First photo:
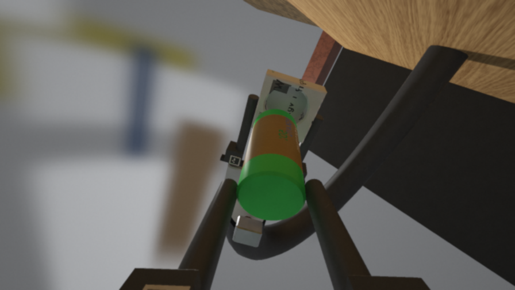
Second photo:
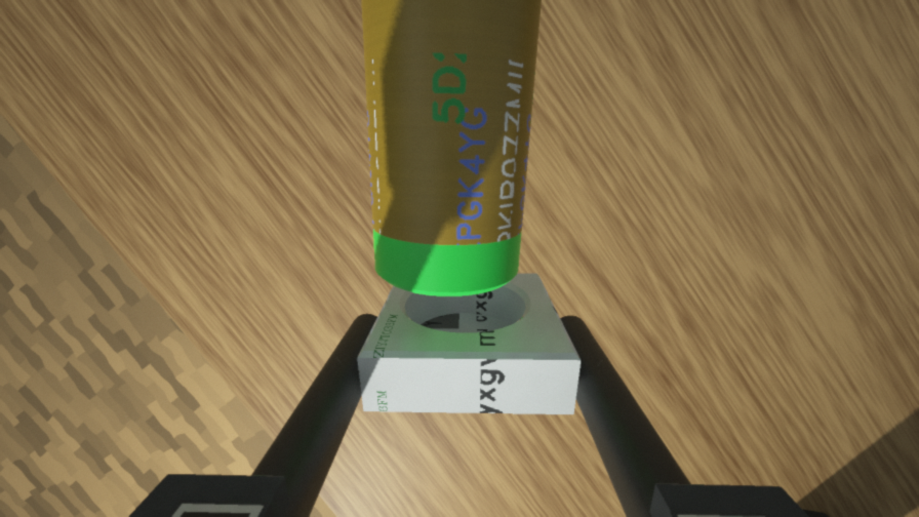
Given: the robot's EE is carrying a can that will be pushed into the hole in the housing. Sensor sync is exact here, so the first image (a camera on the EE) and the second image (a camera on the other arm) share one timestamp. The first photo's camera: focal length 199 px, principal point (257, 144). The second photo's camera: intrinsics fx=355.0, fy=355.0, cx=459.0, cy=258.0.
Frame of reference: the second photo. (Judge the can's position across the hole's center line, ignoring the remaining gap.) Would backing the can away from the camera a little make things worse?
No
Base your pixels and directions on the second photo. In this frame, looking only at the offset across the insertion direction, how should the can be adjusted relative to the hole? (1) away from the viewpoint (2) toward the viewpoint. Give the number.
1
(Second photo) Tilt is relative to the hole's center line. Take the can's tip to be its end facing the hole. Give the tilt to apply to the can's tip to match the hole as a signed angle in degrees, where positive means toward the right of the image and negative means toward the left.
+2°
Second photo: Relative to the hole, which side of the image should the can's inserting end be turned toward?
Right
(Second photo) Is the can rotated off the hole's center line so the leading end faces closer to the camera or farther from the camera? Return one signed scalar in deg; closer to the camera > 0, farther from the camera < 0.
1
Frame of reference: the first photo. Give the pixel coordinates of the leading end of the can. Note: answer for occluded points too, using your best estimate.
(275, 128)
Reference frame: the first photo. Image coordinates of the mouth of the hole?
(286, 108)
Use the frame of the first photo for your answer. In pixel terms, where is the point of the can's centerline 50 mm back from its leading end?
(273, 153)
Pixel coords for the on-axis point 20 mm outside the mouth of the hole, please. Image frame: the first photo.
(285, 115)
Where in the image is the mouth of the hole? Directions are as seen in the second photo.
(465, 298)
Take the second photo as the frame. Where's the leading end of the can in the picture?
(447, 269)
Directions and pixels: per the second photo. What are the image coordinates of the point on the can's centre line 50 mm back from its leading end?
(449, 116)
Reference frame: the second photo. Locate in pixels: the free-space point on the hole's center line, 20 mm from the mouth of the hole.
(465, 253)
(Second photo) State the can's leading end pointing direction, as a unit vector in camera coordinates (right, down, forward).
[-0.03, 0.95, 0.31]
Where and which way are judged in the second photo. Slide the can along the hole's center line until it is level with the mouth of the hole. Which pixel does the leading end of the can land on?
(448, 321)
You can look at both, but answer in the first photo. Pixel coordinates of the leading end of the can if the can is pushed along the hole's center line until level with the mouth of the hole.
(276, 120)
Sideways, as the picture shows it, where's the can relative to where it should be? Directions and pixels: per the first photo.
Too far left
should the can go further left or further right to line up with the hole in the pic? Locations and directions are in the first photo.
further right
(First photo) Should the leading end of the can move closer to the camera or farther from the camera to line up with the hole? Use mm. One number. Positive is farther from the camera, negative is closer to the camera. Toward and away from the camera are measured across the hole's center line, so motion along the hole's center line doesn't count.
-17
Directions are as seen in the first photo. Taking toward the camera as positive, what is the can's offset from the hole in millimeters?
-17 mm
